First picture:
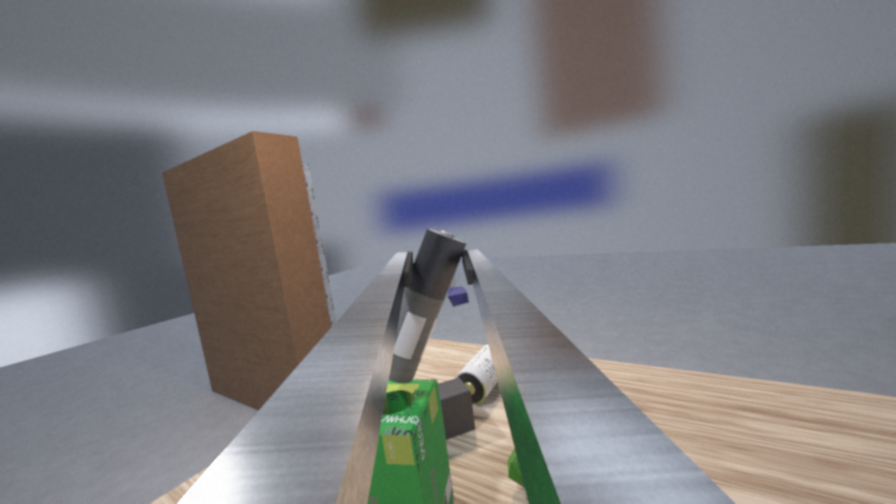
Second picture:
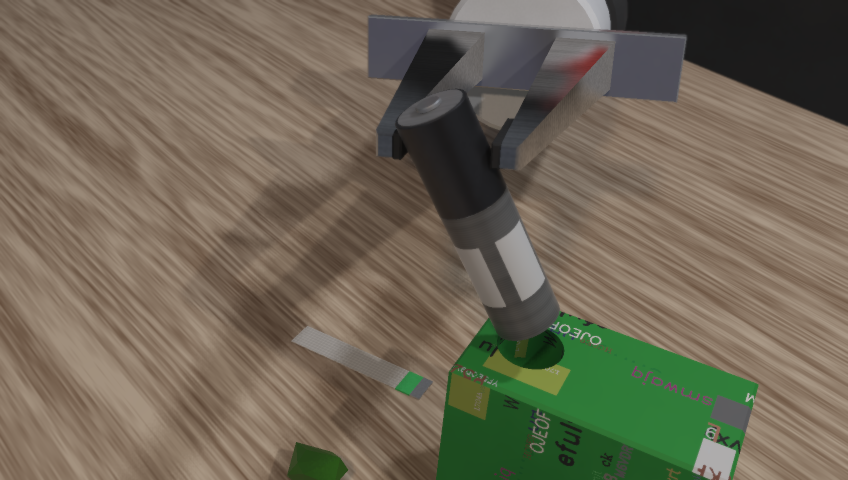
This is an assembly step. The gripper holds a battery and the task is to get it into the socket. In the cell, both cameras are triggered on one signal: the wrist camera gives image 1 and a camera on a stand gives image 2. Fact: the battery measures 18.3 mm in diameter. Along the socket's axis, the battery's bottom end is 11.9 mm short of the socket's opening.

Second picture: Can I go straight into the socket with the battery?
No. Tilt the battery's rear end 28.6° right, pivoting on its tip. Shift the battery 2 mm right and 3 mm away from the camera. Then push it straight in.
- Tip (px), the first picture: (394, 372)
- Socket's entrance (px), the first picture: (392, 401)
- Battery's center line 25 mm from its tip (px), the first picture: (414, 320)
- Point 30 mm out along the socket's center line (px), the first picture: (382, 336)
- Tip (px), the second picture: (527, 318)
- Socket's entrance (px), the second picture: (530, 345)
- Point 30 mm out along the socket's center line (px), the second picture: (547, 259)
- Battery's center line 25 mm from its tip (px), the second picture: (493, 244)
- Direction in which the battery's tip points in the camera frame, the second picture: [0.40, 0.80, 0.45]
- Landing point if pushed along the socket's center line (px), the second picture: (521, 351)
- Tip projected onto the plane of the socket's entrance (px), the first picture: (398, 397)

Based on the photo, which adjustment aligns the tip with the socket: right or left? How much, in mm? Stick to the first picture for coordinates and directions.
Left, 3 mm

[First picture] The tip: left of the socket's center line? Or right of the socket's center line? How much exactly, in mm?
Right, 3 mm
